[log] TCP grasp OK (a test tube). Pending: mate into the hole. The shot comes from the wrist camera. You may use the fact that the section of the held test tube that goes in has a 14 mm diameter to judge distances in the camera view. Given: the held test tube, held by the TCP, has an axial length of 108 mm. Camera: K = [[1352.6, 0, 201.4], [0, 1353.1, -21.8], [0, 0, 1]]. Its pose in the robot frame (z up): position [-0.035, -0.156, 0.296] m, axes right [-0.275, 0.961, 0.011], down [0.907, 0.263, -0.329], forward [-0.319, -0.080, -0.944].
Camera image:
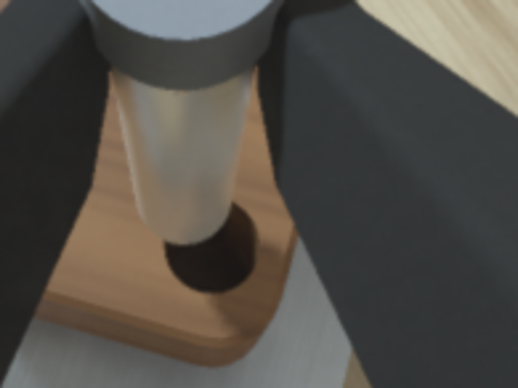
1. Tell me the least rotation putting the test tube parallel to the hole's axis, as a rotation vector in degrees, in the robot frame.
[0, 0, 0]
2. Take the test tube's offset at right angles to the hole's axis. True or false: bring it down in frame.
True
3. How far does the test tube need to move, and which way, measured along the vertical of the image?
4.7 mm toward the bottom
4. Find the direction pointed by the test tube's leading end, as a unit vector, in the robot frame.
[0.00, 0.00, -1.00]
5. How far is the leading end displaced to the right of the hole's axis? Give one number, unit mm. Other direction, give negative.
-4.4
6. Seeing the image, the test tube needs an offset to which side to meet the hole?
The right
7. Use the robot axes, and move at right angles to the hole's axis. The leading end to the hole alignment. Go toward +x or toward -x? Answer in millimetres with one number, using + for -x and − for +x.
-3.3
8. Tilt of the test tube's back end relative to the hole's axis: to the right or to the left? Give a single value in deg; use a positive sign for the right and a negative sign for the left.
0.0
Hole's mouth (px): (212, 245)
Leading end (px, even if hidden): (183, 197)
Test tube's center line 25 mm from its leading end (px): (183, 162)
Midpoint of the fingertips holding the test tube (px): (182, 19)
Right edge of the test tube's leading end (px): (226, 197)
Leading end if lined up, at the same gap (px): (214, 229)
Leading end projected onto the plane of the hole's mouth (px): (184, 215)
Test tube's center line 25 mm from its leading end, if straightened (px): (183, 163)
